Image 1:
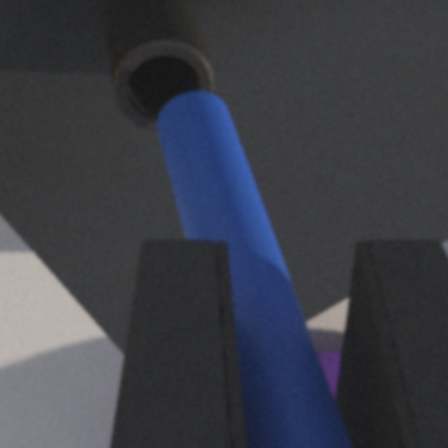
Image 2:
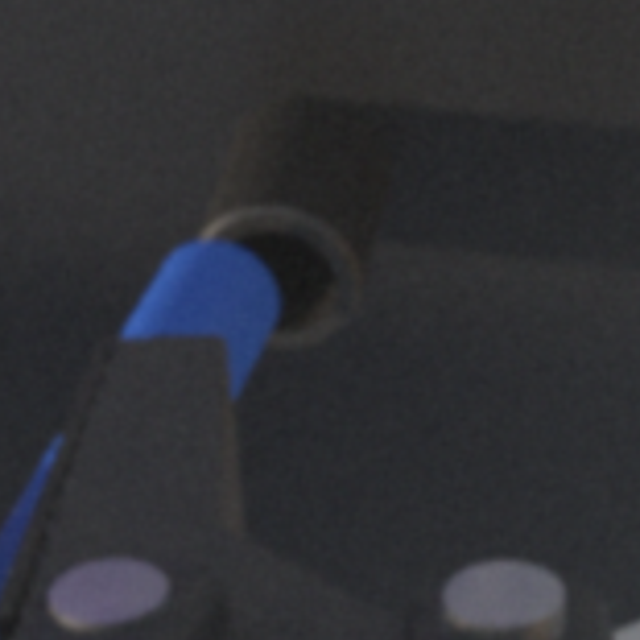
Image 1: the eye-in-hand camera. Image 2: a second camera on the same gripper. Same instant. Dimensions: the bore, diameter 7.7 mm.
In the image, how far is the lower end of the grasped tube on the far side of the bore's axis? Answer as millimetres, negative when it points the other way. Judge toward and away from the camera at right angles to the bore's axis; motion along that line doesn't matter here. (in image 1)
2.2

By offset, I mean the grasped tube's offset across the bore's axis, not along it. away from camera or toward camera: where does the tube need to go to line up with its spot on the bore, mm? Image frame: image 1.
toward camera, 2.2 mm

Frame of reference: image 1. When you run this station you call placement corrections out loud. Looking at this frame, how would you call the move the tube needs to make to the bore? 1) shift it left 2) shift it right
1

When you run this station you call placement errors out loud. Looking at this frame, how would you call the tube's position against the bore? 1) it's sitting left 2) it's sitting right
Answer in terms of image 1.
2

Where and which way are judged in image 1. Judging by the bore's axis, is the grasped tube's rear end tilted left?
No

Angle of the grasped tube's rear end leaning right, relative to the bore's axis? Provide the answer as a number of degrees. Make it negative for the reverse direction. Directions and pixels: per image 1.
3.0

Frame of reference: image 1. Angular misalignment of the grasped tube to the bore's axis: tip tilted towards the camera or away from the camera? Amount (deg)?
Towards, 7.1 deg
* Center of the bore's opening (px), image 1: (163,88)
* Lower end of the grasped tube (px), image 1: (193,121)
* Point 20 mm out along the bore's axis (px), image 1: (184,199)
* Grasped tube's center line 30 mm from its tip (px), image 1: (267,356)
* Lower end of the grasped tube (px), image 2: (219,295)
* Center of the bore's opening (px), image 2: (275,282)
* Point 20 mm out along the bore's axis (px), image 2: (213,489)
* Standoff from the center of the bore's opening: 4.0 mm
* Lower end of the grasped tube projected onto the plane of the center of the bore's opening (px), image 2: (231,257)
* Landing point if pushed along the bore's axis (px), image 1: (188,102)

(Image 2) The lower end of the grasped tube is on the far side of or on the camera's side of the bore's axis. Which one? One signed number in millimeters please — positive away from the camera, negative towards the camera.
-0.8
